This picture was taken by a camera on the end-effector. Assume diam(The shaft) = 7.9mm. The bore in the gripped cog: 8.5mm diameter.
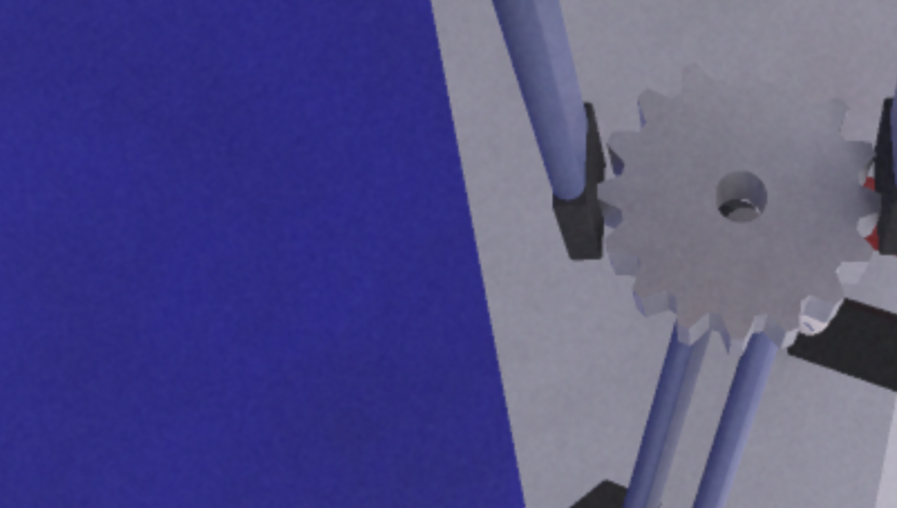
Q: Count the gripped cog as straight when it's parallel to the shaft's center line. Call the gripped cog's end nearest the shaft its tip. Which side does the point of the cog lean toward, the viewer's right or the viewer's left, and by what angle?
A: The viewer's left, 11.2°
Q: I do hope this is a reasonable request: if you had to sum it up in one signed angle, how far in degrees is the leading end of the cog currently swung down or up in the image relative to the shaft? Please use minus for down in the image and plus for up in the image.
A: -9.8°
